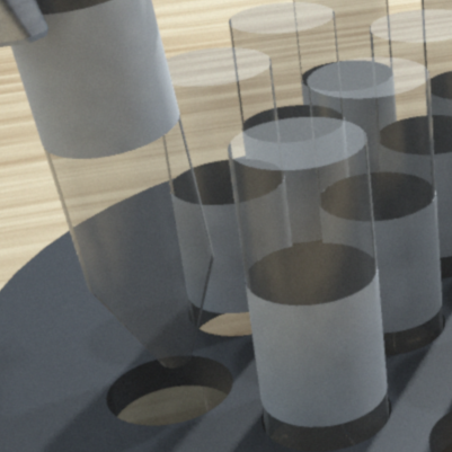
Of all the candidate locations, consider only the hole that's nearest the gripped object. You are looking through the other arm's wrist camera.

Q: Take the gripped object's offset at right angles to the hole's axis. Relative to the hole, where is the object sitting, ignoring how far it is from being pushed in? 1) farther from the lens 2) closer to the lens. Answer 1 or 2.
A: 2
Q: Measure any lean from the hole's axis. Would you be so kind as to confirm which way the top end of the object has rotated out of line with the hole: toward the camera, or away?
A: Toward
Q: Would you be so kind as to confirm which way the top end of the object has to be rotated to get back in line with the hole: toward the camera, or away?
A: Away
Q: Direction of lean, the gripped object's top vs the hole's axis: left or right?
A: left
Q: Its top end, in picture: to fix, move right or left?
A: right
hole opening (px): (170, 388)
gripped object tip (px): (176, 358)
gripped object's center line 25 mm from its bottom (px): (137, 218)
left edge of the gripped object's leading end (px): (161, 362)
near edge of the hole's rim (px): (175, 423)
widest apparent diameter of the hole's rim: 129 px
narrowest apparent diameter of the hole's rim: 66 px
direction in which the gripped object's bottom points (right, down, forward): [0.10, 0.84, 0.53]
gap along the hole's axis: 6.1 mm
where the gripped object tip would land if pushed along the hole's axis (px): (182, 391)
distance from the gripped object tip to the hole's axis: 2.2 mm
